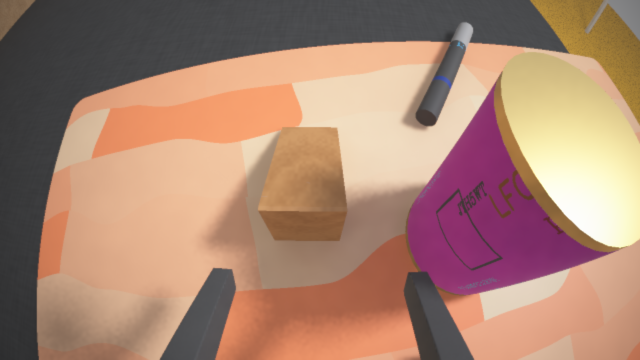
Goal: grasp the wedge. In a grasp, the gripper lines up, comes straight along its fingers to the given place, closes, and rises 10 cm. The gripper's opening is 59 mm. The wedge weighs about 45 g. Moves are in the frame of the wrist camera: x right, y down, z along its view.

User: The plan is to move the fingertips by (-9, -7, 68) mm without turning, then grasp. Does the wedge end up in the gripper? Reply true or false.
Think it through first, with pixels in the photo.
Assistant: Open fingertips: (252, 227) and (357, 230)
Their height above the table: 4 mm
Way in: clear.
The fingers overlap it by 12 mm from their tips.
Width at the pads: 36 mm
Once gripped, the pads press on it head-on.
Weight: about 45 g
Center of mass: (306, 185)
The pads can hold that.
Answer: true

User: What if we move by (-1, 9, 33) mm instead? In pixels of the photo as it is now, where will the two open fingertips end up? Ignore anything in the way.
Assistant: (253, 273) and (382, 275)

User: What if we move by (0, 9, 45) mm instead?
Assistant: (259, 266) and (379, 269)

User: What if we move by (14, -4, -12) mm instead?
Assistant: (268, 281) and (459, 278)

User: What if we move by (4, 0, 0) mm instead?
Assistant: (246, 279) and (417, 280)

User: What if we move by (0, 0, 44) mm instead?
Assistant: (259, 249) and (380, 251)

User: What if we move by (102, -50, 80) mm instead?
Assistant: (436, 154) and (511, 158)
